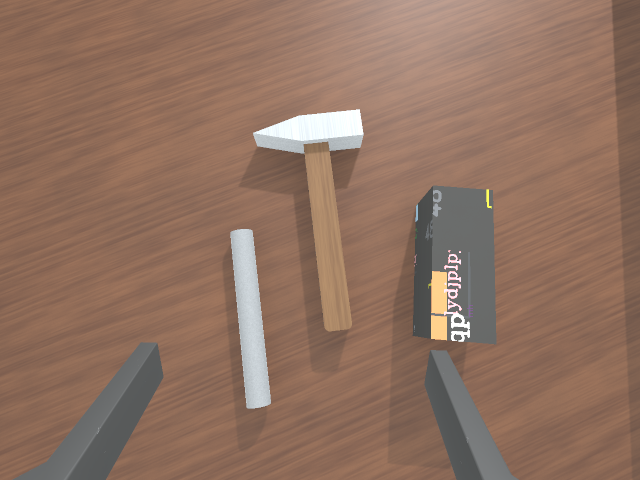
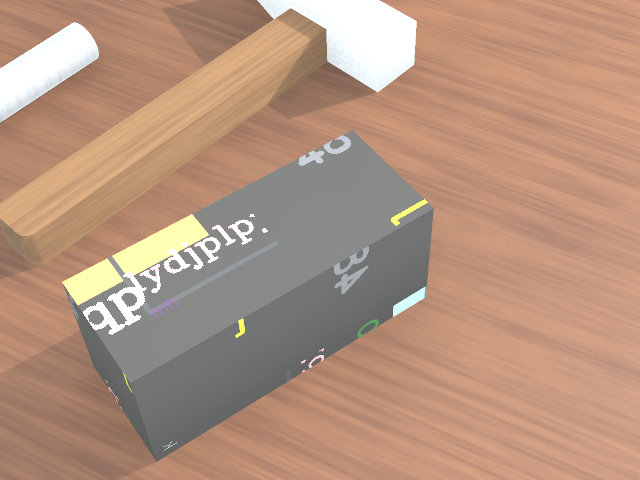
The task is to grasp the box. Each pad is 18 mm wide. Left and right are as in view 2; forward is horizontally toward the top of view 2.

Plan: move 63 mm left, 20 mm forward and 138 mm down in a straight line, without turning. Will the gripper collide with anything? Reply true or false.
false
